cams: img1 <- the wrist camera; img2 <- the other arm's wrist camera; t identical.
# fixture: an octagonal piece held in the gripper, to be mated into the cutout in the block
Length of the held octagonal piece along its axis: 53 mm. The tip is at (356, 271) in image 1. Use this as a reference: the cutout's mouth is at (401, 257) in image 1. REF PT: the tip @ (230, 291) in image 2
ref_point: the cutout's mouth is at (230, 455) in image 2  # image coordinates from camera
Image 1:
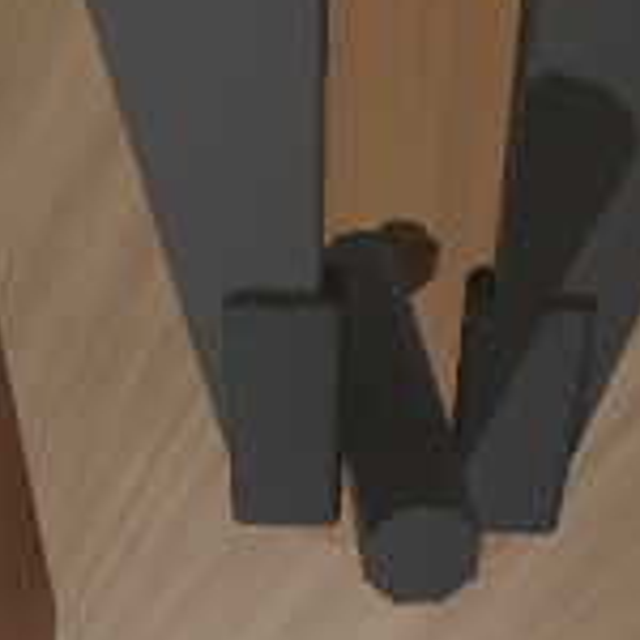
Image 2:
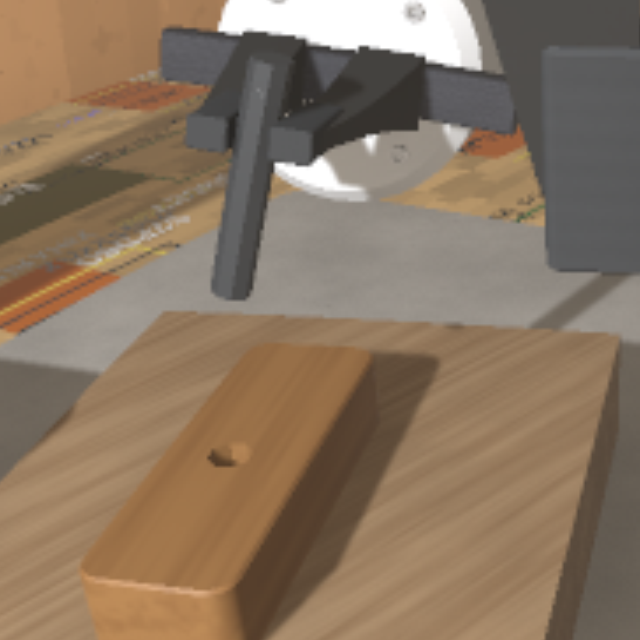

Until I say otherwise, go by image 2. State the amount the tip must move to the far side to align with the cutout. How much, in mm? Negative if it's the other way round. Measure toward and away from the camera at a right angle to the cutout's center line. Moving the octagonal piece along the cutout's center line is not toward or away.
-10.5
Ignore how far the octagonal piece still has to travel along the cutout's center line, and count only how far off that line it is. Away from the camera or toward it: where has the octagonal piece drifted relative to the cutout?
Away from it
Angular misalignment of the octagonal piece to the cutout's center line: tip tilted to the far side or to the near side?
far side
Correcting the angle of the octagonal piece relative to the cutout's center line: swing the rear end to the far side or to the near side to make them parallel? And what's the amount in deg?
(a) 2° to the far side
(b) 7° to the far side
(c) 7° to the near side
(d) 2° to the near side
b
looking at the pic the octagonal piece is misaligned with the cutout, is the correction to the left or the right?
to the left
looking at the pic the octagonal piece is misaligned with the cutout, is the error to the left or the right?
to the right
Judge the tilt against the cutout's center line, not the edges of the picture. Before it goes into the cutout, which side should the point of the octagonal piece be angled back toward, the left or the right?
It should be angled back toward the right.
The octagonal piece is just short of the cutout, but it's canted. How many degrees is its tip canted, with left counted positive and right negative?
+15°
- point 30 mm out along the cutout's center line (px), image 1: (359, 358)
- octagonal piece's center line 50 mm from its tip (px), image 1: (417, 536)
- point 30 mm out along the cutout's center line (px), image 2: (211, 331)
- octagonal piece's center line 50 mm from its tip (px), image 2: (269, 71)
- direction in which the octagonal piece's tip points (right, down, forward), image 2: [-0.27, 0.79, 0.55]
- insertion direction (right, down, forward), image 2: [0.01, 0.84, 0.53]
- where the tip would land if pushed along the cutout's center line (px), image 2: (250, 428)
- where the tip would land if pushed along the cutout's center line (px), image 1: (408, 165)
